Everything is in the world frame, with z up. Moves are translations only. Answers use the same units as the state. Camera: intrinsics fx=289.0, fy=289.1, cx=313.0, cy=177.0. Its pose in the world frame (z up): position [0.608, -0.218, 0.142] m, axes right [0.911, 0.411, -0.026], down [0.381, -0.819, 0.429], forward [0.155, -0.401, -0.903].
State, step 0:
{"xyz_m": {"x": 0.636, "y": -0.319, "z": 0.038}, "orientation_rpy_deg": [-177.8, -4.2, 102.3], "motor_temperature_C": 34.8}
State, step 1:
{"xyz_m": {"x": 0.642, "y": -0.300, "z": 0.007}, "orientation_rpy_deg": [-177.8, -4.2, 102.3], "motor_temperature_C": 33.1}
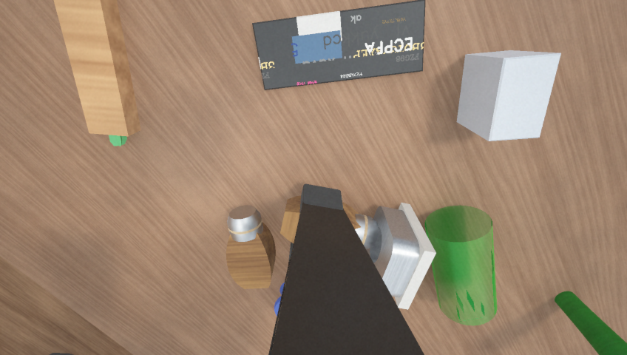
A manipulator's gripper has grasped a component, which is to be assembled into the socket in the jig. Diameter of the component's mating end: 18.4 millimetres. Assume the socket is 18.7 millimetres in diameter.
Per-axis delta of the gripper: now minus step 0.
{"x": 0.006, "y": 0.019, "z": -0.031}

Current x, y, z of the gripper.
{"x": 0.642, "y": -0.300, "z": 0.007}
